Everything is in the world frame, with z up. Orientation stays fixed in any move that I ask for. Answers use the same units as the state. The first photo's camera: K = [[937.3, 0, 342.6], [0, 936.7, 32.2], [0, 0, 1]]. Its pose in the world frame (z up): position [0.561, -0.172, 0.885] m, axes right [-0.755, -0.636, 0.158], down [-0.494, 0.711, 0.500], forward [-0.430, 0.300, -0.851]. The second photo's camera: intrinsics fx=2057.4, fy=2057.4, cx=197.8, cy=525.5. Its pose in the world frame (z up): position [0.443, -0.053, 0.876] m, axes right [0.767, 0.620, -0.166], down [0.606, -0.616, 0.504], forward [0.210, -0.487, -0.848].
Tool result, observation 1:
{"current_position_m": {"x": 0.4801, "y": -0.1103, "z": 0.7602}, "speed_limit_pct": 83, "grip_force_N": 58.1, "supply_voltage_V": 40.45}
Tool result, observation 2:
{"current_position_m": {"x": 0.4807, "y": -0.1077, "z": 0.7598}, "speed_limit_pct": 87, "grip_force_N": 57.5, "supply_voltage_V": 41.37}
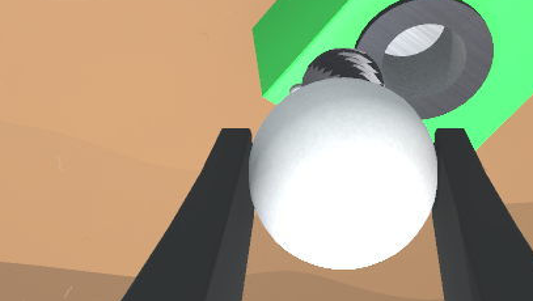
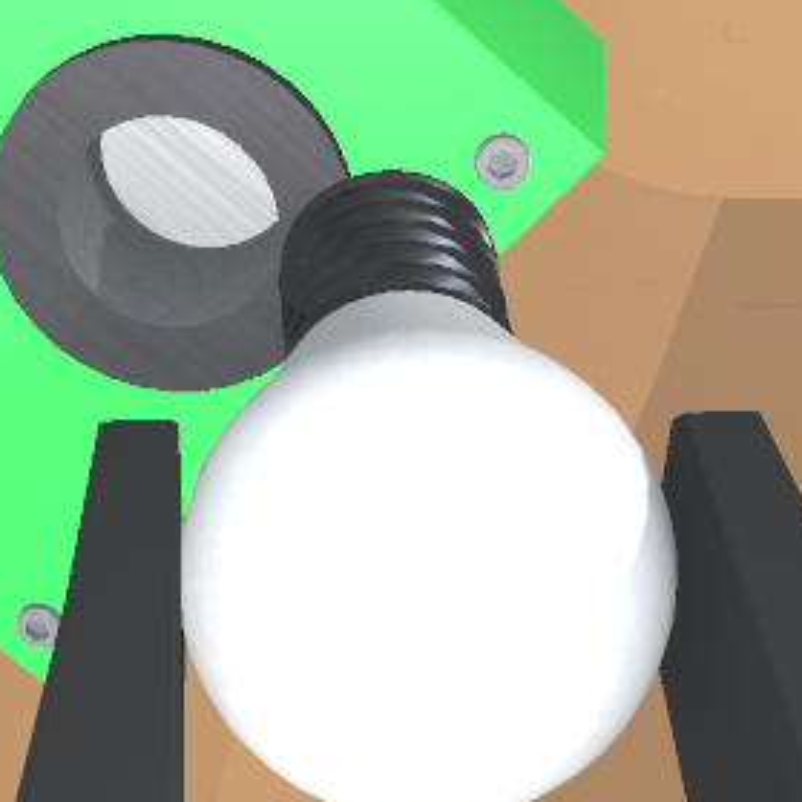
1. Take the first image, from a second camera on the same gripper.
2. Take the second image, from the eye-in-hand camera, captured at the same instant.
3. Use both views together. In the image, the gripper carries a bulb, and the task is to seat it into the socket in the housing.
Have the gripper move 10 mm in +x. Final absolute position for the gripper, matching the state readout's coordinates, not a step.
{"x": 0.4907, "y": -0.1077, "z": 0.7598}
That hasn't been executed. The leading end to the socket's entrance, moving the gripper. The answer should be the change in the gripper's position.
{"x": -0.0137, "y": -0.0119, "z": -0.0055}
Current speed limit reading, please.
87%
